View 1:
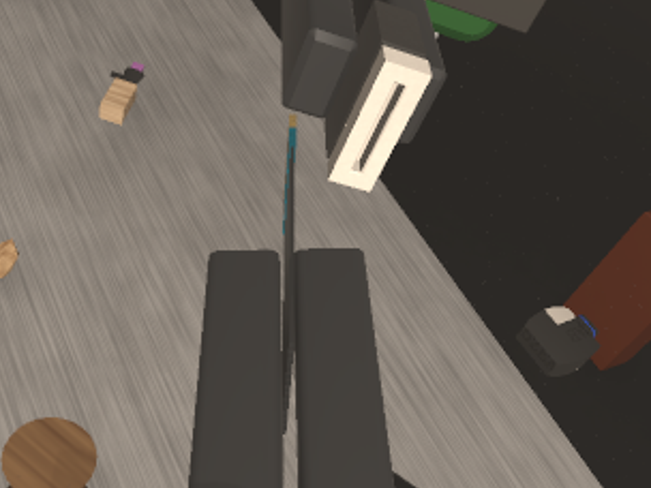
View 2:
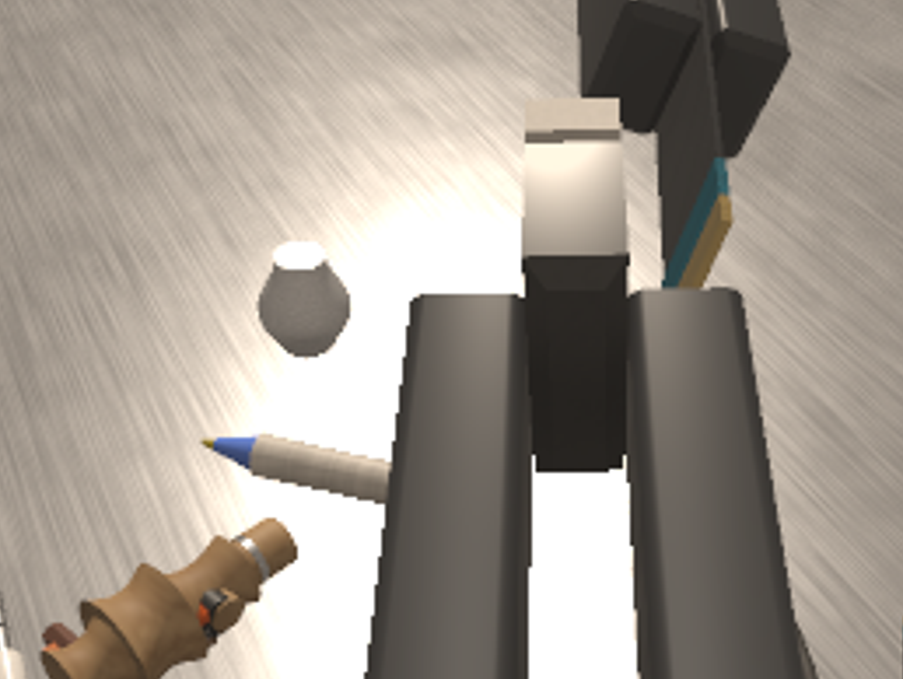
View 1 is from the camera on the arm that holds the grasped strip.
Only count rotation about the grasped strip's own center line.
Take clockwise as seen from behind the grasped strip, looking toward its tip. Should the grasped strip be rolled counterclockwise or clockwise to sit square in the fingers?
counterclockwise

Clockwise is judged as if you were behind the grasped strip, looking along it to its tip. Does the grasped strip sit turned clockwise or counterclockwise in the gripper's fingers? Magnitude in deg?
4° clockwise

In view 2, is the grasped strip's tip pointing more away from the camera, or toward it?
toward

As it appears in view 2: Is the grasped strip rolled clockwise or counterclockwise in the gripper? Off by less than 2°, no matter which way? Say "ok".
counterclockwise
